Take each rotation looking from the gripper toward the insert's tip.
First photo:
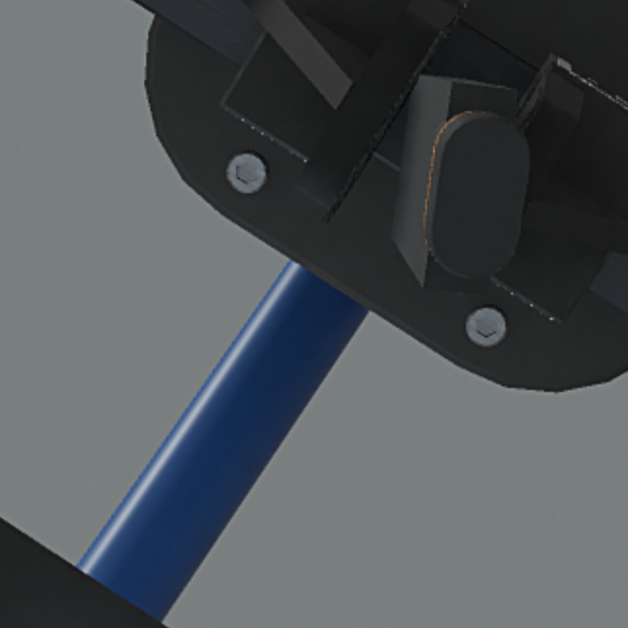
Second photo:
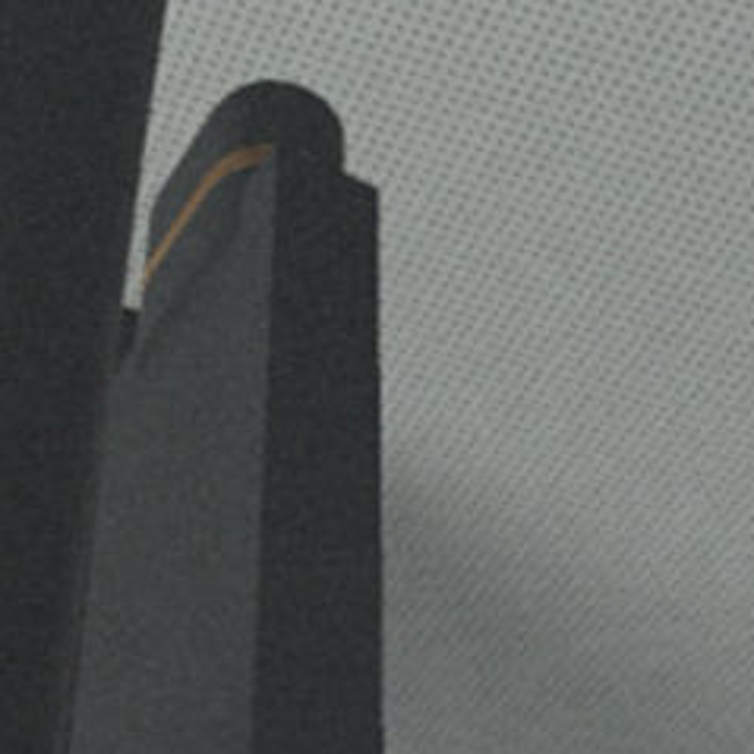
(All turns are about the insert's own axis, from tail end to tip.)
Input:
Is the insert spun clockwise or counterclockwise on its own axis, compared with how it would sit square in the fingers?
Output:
Clockwise
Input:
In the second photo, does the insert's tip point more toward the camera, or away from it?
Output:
Away
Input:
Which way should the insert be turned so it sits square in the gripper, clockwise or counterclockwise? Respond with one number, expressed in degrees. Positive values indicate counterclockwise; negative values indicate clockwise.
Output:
+25.3
